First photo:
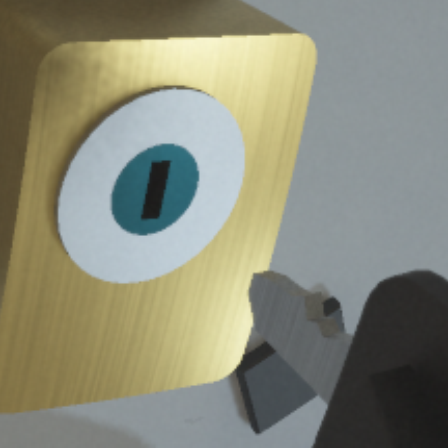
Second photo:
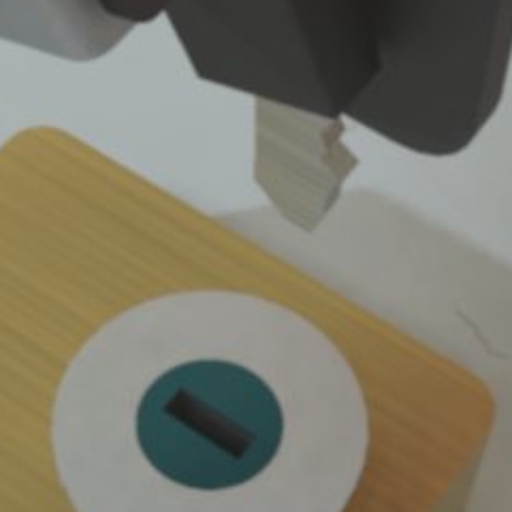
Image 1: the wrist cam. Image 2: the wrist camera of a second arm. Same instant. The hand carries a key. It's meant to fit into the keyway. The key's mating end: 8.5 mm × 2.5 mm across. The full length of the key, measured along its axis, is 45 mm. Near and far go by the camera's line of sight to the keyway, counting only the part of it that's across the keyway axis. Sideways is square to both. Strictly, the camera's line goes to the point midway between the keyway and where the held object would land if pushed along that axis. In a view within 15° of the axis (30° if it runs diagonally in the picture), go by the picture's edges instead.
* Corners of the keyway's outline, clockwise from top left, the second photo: (181, 387), (257, 436), (238, 460), (161, 410)
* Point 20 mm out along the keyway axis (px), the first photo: (223, 259)
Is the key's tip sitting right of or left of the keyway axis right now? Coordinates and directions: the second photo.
Right
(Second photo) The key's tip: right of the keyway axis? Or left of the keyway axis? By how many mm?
Right, 7 mm
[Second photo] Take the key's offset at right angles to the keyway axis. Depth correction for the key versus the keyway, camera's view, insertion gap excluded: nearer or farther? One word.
nearer
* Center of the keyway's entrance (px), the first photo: (155, 190)
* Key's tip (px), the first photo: (258, 281)
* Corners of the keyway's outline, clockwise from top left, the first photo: (151, 161), (170, 159), (159, 217), (140, 219)
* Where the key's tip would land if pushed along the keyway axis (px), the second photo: (285, 417)
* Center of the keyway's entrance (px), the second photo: (209, 423)
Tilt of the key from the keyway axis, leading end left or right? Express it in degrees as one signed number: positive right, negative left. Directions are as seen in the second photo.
1
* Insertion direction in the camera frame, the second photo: [0.01, 0.55, 0.84]
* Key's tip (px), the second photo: (306, 215)
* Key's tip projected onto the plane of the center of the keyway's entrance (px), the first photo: (132, 156)
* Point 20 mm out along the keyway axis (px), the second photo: (211, 314)
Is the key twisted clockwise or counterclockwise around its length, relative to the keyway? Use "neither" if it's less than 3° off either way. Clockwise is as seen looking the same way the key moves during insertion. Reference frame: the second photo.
neither
